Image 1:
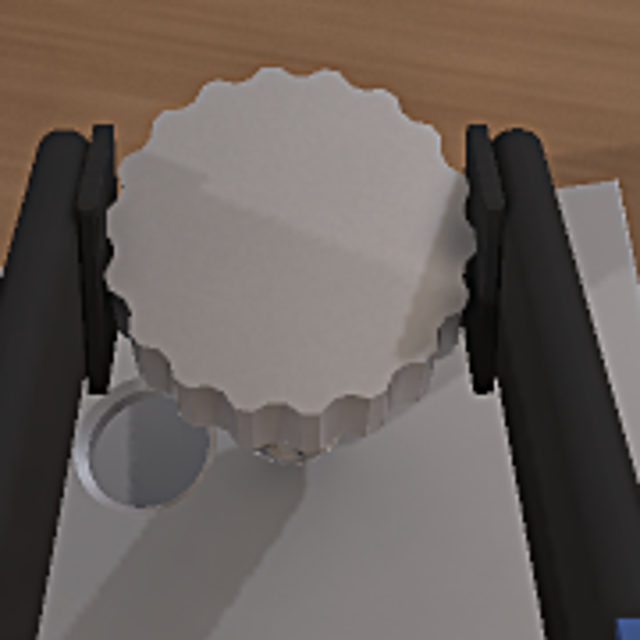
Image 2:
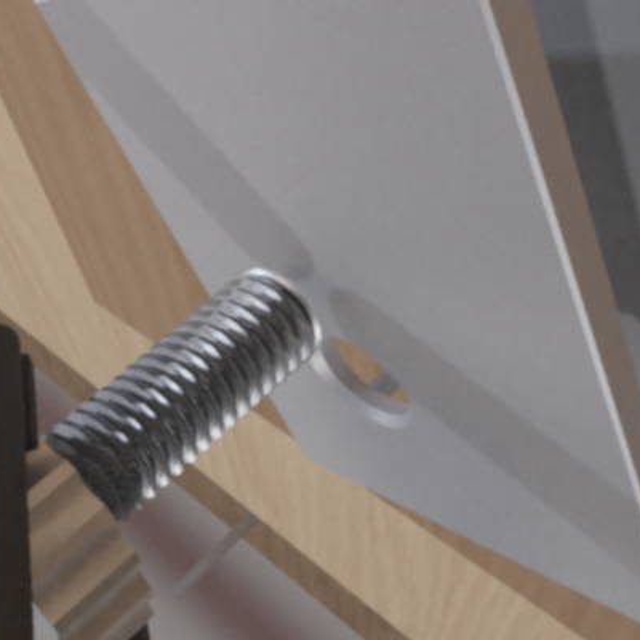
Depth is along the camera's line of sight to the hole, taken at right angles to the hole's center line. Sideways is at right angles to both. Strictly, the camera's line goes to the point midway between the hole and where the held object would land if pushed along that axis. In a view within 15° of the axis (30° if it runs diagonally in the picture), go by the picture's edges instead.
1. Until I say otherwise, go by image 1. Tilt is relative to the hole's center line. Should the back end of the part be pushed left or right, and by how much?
Left, 6°

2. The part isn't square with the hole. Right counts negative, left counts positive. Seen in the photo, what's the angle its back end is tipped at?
-6°

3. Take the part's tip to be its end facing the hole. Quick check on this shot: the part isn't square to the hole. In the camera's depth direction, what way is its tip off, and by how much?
Away from the camera, 10°

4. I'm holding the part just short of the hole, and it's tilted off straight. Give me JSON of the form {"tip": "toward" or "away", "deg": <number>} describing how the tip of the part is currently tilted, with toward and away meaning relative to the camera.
{"tip": "away", "deg": 10}

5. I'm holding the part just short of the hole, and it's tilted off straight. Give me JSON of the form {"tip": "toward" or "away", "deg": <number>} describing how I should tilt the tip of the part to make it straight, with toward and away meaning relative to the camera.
{"tip": "toward", "deg": 10}

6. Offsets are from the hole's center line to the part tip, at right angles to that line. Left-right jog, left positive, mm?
19.1 mm

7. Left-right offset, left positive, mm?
-19.1 mm

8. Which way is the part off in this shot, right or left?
It's off to the right.
